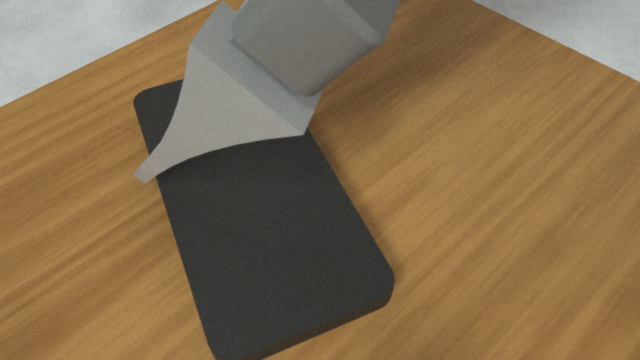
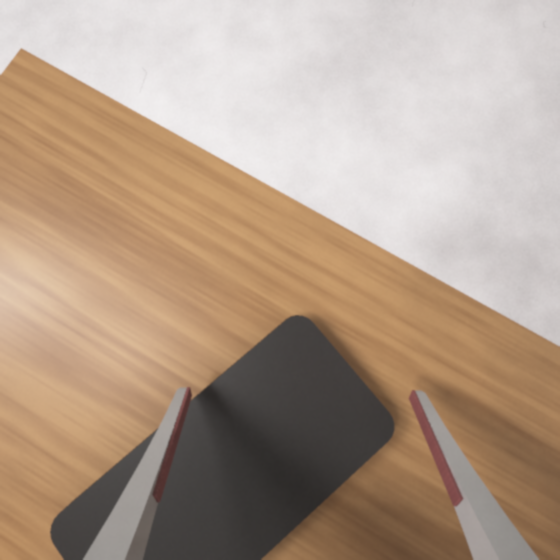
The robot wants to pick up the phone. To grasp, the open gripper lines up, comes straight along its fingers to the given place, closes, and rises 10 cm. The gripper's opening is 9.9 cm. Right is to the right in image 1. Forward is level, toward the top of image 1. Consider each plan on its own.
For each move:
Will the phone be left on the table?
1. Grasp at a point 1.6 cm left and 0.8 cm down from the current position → Yes.
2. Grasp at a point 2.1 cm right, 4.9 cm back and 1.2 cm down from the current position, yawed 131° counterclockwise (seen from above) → No.
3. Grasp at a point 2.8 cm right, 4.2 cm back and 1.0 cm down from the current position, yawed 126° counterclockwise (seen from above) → No.
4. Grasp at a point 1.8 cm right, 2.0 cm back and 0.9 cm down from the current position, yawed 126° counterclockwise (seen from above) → No.
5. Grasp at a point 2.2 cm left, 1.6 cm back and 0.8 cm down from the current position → Yes.
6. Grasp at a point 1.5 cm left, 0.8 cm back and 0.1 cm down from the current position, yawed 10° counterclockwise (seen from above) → Yes.
